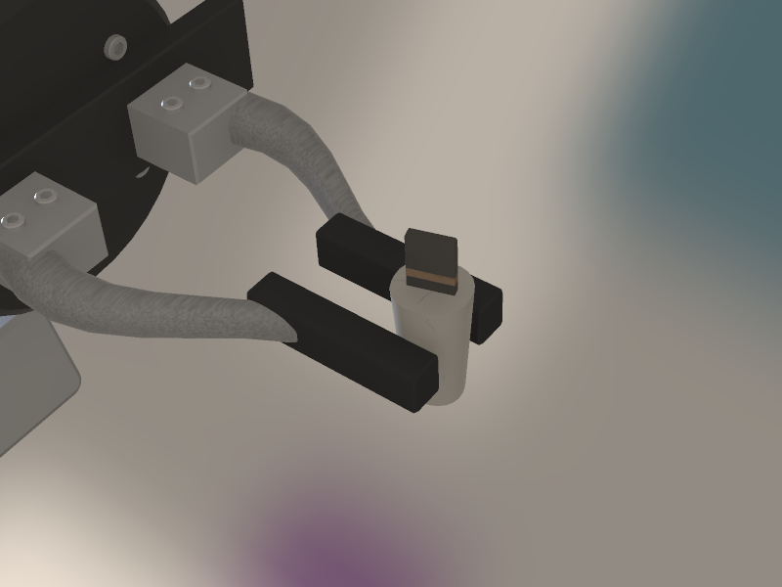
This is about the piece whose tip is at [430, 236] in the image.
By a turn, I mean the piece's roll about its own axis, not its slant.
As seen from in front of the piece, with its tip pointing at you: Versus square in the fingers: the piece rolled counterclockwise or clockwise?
Counterclockwise
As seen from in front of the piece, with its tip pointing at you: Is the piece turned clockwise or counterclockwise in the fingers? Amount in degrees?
Counterclockwise, 17°
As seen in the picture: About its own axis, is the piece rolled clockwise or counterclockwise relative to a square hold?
Counterclockwise
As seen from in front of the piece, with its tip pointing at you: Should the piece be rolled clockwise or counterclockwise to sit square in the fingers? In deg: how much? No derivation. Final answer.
Clockwise, 17°
